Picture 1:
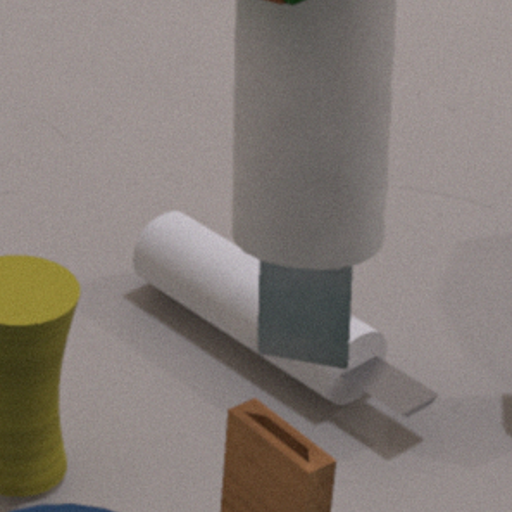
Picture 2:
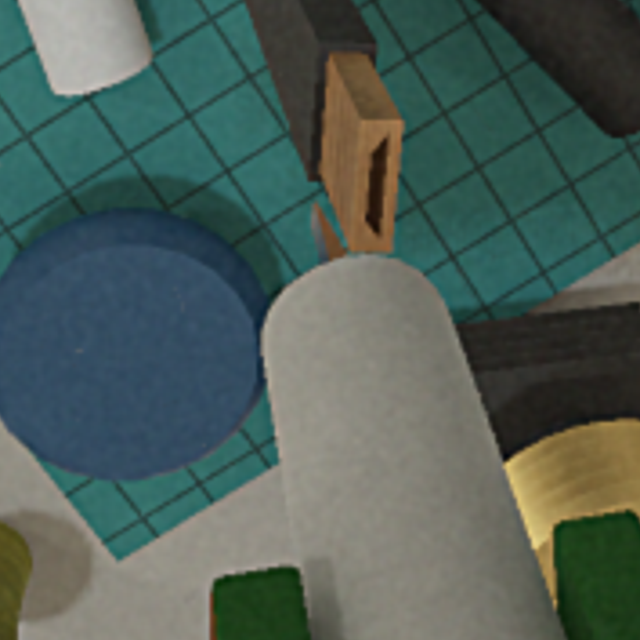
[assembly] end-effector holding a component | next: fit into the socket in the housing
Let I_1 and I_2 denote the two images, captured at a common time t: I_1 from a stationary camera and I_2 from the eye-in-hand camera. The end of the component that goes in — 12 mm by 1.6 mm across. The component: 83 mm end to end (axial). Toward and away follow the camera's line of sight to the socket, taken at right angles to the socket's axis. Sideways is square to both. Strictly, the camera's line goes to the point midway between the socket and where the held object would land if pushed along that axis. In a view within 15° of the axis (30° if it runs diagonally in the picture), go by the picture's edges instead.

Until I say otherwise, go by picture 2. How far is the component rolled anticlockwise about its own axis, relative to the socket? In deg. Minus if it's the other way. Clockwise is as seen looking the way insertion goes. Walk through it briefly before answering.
Across its tip, its midline runs from (327, 246) to (339, 240)
Matched to the socket, that would run from (326, 243) to (340, 243)
So it's rolled about 33° anticlockwise
Answer: 33

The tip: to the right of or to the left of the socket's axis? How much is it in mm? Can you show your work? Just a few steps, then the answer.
Tip at (333, 243), socket at (376, 187)
Gap along the axis ≈ 7.8 mm
Pushed straight in, it lands at (322, 213)
Its miss has a component of 59.6 px to the left
Scale that way ≈ 9.0 px/mm
Offset = 59.6 / 9.0 = 6.6 mm
Answer: 6.6 mm left

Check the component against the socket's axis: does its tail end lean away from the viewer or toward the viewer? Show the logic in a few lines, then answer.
If it were straight, the component would be seen about 27° from end-on
It's seen about 32° from end-on
Its tail end leans 32 - 27 = 5° away from the viewer, so its tip points toward the viewer
Answer: away

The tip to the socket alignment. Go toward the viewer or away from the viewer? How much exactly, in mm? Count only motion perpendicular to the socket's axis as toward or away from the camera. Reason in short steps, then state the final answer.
Picture 2: tip at (333, 243), socket at (376, 187)
Picture 1: tip at (303, 358), socket at (281, 434)
Let g be the gap along the axis, d the offset away from picture 2's camera, and s the offset to the right in picture 2
s ≈ -6.6 mm
In picture 2 it looks 3.5 mm out along the axis: 0.43 g + 0.9 d + 0.04 s = 3.5
In picture 1 it looks 10.1 mm out along the axis: 0.79 g + 0.22 d - 0.57 s = 10.1
Solving: g = 7.9 mm, d = 0.4 mm
Answer: 0.4 mm toward

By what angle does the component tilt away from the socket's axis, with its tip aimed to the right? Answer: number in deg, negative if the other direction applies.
3

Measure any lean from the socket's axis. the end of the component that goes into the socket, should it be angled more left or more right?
left
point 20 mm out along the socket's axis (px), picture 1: (292, 306)
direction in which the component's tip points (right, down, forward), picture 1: [0.06, 0.91, 0.42]
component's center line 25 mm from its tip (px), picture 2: (369, 383)
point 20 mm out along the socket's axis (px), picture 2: (413, 268)
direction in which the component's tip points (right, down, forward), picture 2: [-0.10, -0.38, 0.92]
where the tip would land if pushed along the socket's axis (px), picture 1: (299, 407)

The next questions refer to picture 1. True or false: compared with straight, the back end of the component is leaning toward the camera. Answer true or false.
false

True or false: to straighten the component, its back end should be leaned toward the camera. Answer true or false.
true

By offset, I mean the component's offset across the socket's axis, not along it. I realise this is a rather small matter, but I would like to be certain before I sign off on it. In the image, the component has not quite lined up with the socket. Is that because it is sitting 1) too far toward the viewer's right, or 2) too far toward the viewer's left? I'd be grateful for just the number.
1

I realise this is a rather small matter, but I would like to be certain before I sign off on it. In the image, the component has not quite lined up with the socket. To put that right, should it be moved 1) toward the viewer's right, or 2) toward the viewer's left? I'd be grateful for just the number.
2
